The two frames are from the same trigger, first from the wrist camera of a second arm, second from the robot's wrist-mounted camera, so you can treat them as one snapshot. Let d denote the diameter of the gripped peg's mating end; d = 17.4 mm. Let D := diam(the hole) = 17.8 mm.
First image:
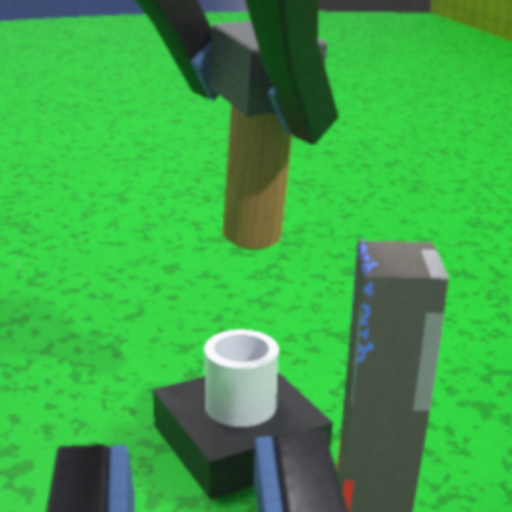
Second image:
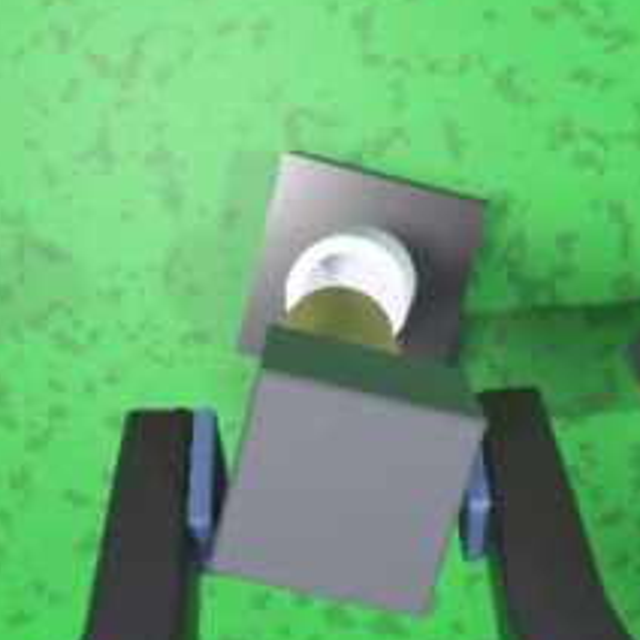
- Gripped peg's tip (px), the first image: [251, 238]
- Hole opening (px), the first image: [241, 347]
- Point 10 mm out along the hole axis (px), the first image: [242, 319]
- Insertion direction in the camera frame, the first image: [0.00, 0.92, 0.38]
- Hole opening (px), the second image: [346, 298]
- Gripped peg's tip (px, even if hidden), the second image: [336, 339]
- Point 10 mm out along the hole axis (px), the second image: [339, 307]
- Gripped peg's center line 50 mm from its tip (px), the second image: [342, 457]
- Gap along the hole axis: 38 mm
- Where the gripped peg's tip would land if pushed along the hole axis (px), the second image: [363, 298]
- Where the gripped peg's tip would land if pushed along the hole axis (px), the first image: [249, 351]
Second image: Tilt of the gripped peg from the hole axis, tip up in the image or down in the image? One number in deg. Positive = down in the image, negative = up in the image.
-3
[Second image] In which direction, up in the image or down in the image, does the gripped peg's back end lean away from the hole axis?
Down
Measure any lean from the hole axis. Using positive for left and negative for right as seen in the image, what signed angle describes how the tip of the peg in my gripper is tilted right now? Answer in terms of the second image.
8°
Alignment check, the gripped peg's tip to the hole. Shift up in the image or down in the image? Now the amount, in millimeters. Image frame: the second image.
0 mm
